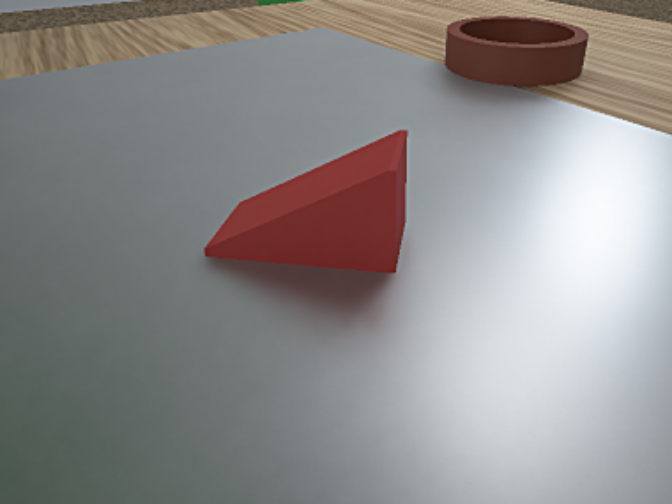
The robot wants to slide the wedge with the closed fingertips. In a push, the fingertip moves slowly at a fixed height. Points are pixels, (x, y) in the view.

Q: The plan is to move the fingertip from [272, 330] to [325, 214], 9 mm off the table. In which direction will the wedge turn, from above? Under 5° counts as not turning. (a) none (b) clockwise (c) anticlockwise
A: b
